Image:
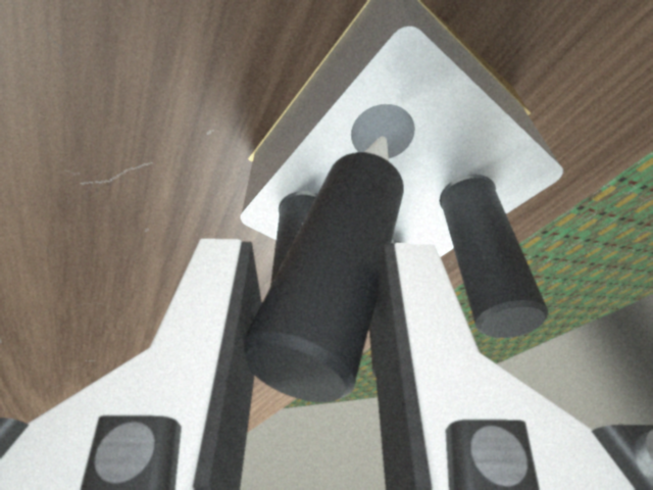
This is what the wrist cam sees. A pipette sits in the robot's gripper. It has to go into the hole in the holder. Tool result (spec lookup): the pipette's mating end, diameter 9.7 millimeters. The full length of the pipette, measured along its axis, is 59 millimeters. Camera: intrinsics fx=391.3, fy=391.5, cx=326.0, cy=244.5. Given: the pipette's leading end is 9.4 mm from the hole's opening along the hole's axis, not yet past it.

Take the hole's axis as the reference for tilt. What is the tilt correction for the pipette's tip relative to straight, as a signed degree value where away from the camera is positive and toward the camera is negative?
-7°
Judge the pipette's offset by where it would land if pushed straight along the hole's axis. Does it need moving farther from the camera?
Yes.
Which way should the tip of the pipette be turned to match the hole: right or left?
Left
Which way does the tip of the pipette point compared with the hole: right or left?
Right
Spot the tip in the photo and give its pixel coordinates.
(382, 140)
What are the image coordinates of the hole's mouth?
(382, 133)
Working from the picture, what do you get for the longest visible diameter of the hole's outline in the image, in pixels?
65
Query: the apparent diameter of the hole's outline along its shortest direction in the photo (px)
55
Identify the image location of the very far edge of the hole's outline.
(386, 159)
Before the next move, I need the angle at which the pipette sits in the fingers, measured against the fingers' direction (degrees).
17
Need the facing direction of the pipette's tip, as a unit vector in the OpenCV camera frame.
[0.28, -0.68, 0.68]
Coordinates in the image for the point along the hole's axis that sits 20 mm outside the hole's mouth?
(391, 185)
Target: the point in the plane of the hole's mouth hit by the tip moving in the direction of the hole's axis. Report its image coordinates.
(378, 118)
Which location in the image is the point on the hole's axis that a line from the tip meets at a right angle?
(386, 155)
